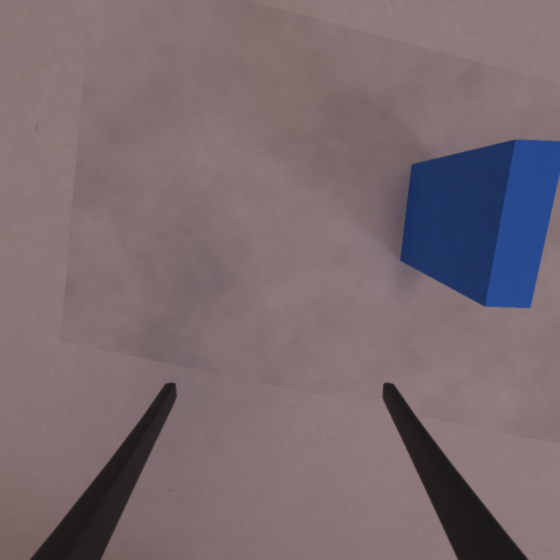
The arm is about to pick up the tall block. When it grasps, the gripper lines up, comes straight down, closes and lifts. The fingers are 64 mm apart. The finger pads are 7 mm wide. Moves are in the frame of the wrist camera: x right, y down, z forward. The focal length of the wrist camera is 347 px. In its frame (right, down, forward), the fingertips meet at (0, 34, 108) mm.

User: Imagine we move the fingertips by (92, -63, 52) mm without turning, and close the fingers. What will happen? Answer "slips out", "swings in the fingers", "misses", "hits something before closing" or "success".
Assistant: success

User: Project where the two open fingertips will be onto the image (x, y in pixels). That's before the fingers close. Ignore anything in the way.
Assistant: (410, 216) and (549, 216)

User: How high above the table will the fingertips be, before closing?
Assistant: 69 mm
